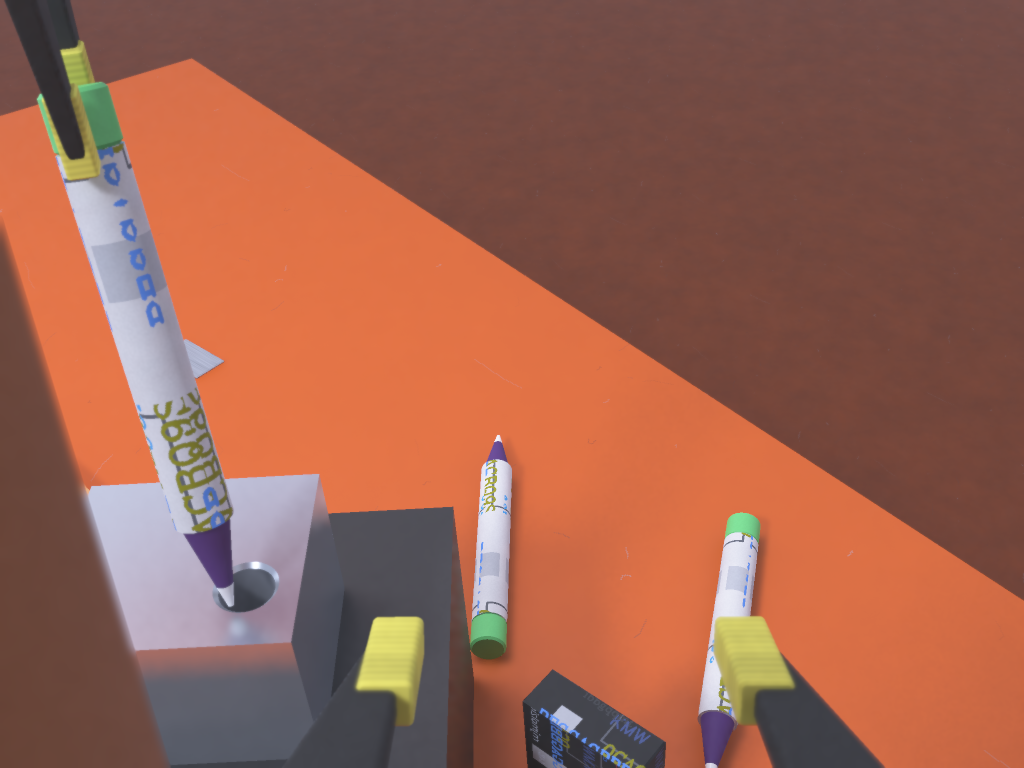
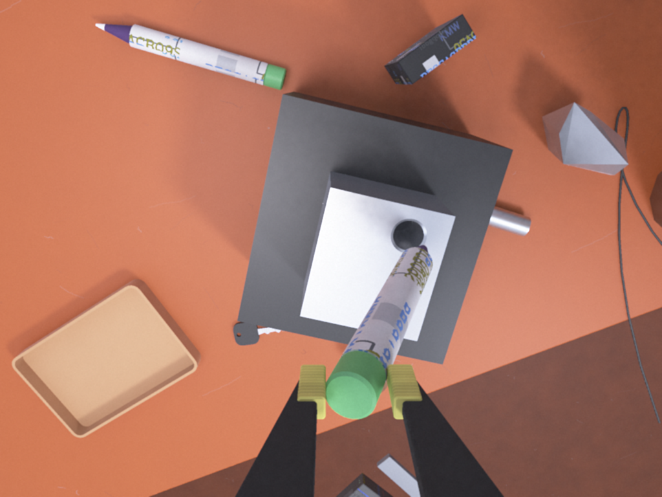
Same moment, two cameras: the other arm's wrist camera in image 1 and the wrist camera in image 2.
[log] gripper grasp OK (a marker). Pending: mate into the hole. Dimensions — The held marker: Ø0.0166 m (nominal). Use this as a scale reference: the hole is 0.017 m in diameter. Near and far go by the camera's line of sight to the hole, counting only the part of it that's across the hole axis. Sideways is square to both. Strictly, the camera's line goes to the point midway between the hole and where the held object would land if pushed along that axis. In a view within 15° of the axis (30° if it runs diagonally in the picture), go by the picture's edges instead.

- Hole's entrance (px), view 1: (246, 586)
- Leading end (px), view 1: (231, 604)
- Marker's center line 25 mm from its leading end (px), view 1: (207, 529)
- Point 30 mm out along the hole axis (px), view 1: (224, 515)
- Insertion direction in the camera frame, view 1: [0.05, 0.78, 0.62]
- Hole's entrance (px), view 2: (408, 236)
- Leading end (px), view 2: (424, 245)
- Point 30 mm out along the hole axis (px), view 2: (417, 252)
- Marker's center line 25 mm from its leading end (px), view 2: (417, 260)
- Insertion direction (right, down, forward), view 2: [0.00, -0.29, 0.96]
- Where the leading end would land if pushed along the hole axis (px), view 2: (424, 243)
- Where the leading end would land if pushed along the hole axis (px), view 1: (233, 611)
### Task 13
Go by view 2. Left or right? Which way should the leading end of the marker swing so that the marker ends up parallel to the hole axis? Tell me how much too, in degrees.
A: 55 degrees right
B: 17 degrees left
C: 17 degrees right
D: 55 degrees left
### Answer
B
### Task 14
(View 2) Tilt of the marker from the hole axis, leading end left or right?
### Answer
Right
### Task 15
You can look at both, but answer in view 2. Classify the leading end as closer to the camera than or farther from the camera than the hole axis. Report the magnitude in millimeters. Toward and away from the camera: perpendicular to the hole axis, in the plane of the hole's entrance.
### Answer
7.9 mm farther
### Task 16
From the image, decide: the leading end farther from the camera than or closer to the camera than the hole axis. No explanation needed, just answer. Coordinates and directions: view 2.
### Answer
Farther
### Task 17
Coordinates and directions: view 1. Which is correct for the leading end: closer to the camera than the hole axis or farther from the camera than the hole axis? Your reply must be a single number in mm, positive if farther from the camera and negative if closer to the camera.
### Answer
-7.7
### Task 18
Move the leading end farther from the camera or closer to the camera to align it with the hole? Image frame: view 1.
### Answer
Farther
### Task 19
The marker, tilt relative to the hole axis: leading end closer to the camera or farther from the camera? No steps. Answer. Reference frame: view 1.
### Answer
Closer
